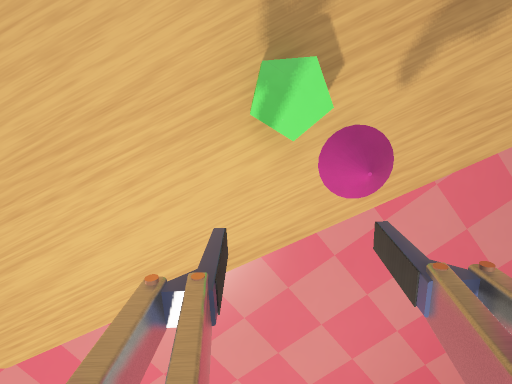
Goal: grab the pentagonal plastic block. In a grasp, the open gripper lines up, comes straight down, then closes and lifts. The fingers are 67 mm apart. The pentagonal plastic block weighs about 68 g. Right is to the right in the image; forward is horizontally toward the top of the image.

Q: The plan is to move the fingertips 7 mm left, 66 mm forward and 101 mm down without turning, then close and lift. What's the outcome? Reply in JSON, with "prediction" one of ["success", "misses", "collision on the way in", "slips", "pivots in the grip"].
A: {"prediction": "success"}

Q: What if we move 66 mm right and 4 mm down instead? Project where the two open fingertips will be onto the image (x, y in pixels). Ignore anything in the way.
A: (368, 237) and (511, 231)

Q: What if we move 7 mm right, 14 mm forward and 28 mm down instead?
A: (244, 193) and (372, 188)

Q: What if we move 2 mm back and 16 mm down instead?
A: (229, 230) and (363, 225)

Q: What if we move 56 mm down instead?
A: (233, 201) and (343, 196)

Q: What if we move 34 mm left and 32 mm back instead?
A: (158, 301) and (296, 296)

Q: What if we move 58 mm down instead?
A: (233, 200) and (343, 195)

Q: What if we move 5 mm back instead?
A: (227, 251) and (372, 245)

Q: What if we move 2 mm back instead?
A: (227, 245) and (373, 239)
